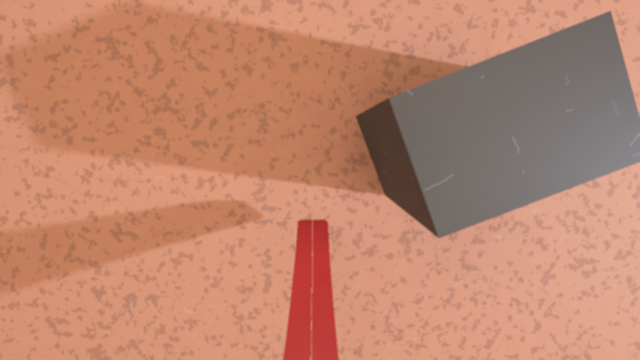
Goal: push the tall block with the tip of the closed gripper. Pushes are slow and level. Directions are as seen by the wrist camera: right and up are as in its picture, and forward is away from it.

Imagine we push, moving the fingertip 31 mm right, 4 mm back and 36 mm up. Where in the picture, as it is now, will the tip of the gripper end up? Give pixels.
(398, 127)

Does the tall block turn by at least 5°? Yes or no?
Yes

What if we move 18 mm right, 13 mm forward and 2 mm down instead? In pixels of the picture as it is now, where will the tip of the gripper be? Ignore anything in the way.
(357, 224)

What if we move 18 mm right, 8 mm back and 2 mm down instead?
(363, 234)

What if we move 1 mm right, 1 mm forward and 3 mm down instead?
(315, 231)

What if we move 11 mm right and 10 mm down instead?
(341, 250)
